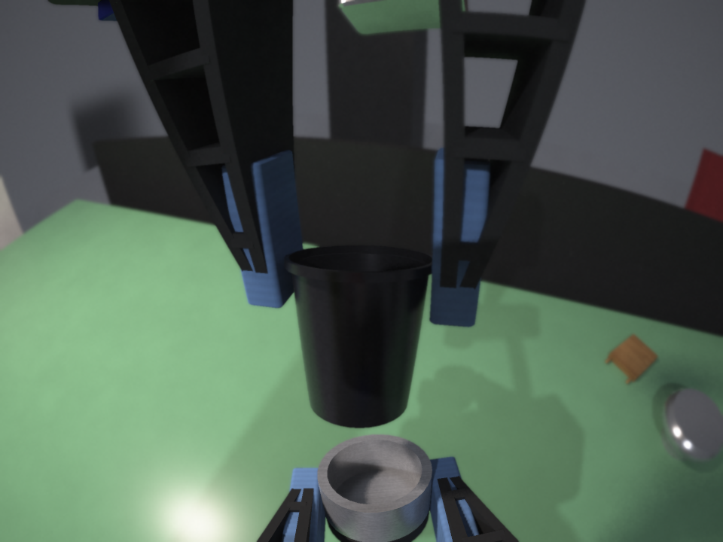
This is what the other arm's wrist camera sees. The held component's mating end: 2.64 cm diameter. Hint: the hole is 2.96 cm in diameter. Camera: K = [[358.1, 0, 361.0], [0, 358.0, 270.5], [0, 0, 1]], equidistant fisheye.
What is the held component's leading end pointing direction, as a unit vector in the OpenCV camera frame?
[-0.02, 0.98, 0.21]
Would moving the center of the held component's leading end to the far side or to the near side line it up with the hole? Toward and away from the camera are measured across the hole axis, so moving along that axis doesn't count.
Far side
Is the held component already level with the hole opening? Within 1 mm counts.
No
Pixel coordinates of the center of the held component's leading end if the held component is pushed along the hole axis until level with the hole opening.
[365, 472]
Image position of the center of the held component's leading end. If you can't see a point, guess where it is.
[358, 398]
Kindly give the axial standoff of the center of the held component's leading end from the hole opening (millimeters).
28.7 mm
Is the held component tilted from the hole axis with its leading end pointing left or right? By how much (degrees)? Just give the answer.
Left, 5°
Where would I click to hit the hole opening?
[374, 469]
